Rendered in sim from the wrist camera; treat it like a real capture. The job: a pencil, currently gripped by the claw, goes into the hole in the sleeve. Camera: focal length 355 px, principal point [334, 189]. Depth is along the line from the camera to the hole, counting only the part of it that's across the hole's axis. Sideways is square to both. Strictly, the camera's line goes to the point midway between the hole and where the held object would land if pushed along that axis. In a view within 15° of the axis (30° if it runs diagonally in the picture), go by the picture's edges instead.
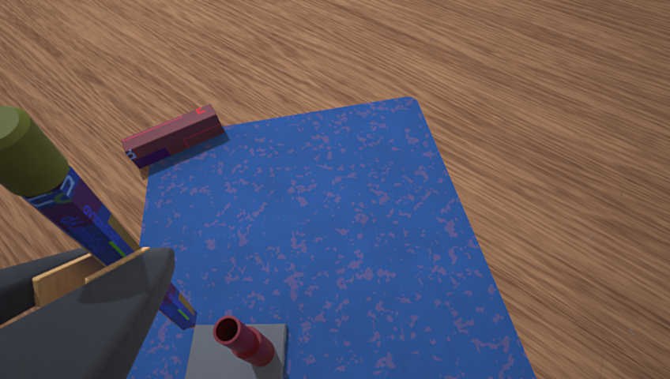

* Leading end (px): [194, 326]
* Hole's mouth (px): [226, 329]
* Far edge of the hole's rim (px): [217, 324]
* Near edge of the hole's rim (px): [235, 334]
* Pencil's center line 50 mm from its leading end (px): [163, 296]
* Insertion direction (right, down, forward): [0.05, 0.54, 0.84]
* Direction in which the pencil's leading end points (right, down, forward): [-0.10, 0.55, 0.83]
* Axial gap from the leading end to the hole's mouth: 1.3 mm
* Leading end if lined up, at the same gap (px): [226, 328]
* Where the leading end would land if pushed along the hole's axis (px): [195, 327]
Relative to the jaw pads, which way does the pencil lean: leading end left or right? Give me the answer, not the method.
Left
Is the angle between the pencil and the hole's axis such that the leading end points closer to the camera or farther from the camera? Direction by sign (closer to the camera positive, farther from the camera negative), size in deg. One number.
-7
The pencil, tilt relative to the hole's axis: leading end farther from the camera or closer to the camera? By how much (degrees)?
Farther, 7°
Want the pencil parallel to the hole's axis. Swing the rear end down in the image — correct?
Yes
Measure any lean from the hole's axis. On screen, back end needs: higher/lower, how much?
Lower, 5°
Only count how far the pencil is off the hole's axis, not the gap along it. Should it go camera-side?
Yes.
